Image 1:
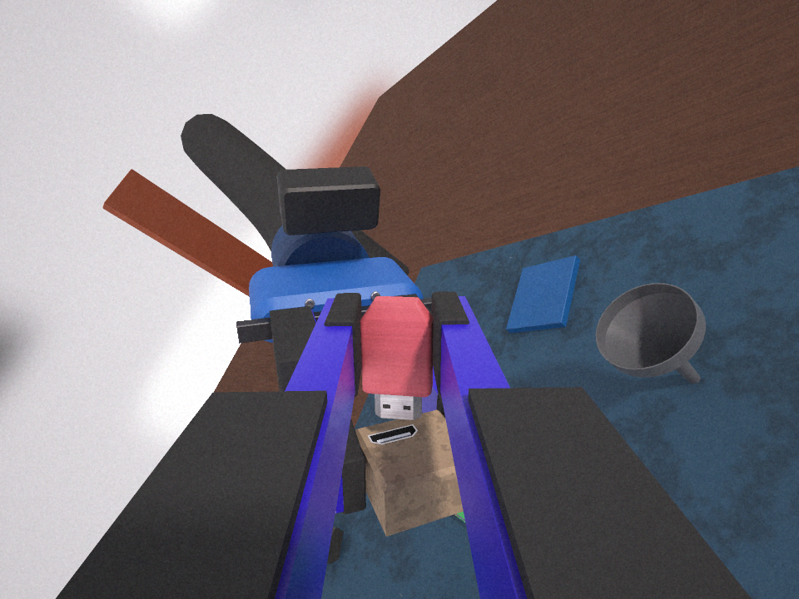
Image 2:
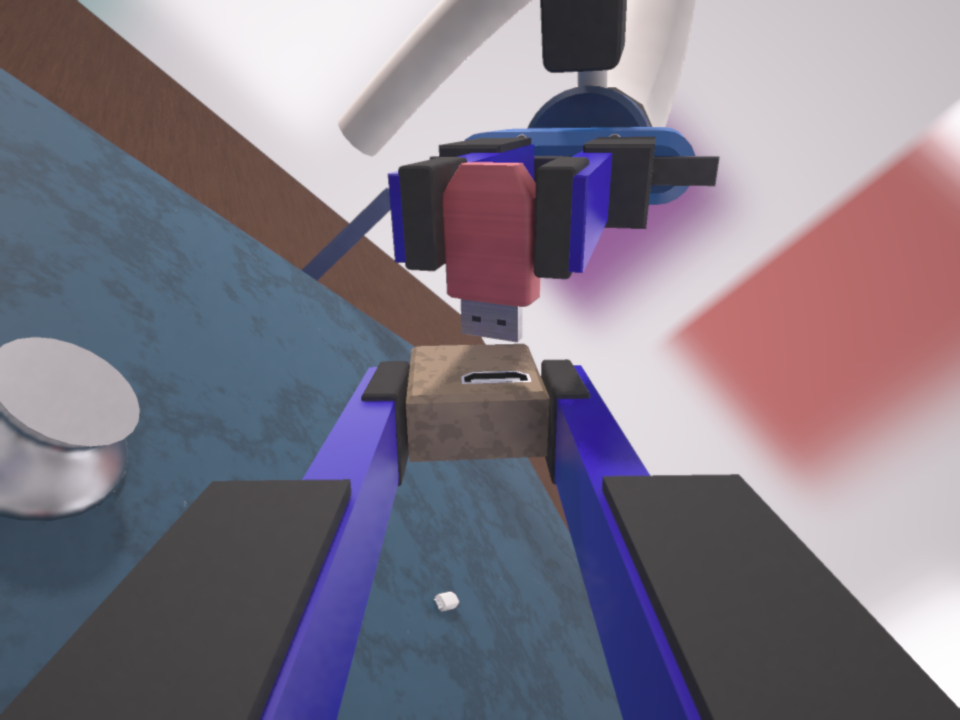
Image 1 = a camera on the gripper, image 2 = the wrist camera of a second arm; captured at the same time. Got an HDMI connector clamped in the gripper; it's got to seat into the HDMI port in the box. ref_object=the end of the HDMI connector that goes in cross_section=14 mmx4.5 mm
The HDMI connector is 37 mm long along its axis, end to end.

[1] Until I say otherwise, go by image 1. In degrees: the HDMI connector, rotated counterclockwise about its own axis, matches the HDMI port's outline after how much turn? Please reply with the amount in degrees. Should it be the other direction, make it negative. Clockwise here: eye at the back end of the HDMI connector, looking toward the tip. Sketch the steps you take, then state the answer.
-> Across its tip, its midline runs from [375, 414] to [421, 417]
Matched to the HDMI port, that would run from [376, 420] to [419, 411]
So it's rolled about 30° clockwise
Final answer: 30

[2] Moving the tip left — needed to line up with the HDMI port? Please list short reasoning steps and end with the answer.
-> Tip at [398, 415], HDMI port at [394, 435]
Gap along the axis ≈ 9.0 mm
Pushed straight in, it lands at [398, 440]
Its miss has a component of 4.6 px right
Scale that way ≈ 3.19 px/mm
Offset = 4.6 / 3.19 = 1.4 mm
Final answer: yes

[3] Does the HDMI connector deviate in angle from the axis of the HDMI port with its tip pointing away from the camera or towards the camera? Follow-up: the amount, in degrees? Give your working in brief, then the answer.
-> Tip at [398, 415]
30 mm back along its center line: [396, 323]
If it were straight, that would be at [395, 323]
The difference has a component of 0.7 px away from the camera
At about 1.3 px/mm, that's 0.7 / 1.3 = 0.5 mm
Its back end leans asin(0.5 / 30) = 1° that way, so its tip points towards the camera
Final answer: towards, 1°

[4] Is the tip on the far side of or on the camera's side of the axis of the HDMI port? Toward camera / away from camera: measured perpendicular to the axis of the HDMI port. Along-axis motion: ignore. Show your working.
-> Image 1: tip at [398, 415], HDMI port at [394, 435]
Image 2: tip at [493, 335], HDMI port at [495, 377]
Let g be the gap along the axis, d the offset away from image 1's camera, and s the offset to the right in image 1
s ≈ 1.4 mm
In image 1 it looks 5.6 mm out along the axis: 0.82 g + 0.57 d = 5.6
In image 2 it looks 9.6 mm out along the axis: 0.91 g - 0.41 d + 0.1 s = 9.6
Solving: g = 9.0 mm, d = -3.1 mm
Final answer: camera's side

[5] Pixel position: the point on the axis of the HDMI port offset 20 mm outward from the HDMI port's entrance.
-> [392, 378]

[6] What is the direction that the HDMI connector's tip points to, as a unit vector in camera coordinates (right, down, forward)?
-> [0.01, 0.95, 0.30]

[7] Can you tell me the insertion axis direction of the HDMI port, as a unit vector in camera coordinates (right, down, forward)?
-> [0.03, 0.95, 0.32]

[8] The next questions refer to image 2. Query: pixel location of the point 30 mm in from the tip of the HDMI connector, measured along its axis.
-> [491, 200]

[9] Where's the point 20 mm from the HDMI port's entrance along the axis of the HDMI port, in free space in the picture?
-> [496, 293]

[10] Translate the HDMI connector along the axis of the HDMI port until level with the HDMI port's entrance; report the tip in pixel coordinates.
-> [492, 371]

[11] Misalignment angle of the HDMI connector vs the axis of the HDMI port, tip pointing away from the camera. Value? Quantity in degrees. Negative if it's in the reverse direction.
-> 1

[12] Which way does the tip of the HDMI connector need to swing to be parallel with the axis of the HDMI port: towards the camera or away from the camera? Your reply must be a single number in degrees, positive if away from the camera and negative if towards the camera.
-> -1
